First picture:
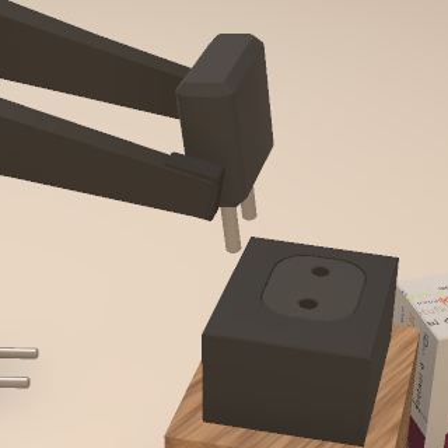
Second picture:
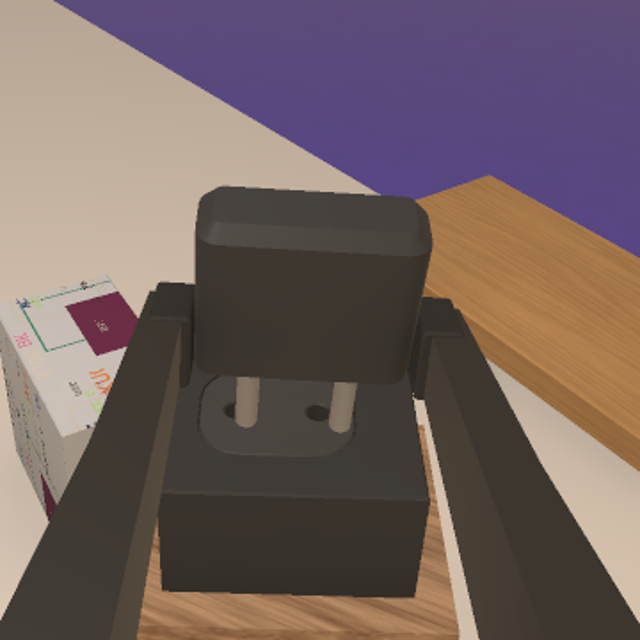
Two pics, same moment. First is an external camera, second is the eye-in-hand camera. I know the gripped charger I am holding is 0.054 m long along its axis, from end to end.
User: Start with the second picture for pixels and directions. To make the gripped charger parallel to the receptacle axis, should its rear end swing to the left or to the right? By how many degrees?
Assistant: Left, 2°

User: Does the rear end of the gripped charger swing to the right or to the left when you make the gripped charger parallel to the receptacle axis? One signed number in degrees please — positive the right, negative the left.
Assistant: -2

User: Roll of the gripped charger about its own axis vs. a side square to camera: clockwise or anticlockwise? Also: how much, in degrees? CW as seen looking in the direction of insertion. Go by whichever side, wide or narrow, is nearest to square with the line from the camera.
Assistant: Anticlockwise, 4°

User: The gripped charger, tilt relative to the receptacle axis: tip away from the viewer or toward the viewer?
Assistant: Away

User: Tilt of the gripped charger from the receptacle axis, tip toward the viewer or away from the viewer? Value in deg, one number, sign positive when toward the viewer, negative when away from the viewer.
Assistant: -6

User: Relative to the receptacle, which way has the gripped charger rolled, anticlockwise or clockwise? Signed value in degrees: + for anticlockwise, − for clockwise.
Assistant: 0

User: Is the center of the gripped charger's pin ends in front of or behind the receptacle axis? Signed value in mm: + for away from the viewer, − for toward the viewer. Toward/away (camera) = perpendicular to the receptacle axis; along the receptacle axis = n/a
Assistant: -22

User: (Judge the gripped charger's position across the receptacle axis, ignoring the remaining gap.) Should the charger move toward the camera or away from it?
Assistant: away

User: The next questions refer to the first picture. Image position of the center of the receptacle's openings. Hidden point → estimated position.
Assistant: (314, 286)

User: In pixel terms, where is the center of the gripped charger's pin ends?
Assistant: (241, 233)

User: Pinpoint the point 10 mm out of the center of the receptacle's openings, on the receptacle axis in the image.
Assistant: (316, 258)

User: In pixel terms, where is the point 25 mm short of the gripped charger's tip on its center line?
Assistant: (232, 156)

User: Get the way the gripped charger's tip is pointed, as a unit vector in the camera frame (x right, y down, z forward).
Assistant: [0.04, 0.82, 0.58]

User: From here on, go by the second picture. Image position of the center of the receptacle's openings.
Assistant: (277, 410)

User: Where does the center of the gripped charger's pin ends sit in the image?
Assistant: (292, 423)

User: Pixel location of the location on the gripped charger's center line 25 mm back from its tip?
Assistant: (302, 334)

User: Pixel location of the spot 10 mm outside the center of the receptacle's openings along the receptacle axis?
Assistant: (278, 377)

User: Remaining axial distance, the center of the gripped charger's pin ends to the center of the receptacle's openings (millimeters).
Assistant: 16 mm

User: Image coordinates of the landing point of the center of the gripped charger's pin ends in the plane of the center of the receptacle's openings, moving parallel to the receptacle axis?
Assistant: (289, 481)

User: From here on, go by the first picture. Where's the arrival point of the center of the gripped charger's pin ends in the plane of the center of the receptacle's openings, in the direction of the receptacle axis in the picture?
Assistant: (241, 281)
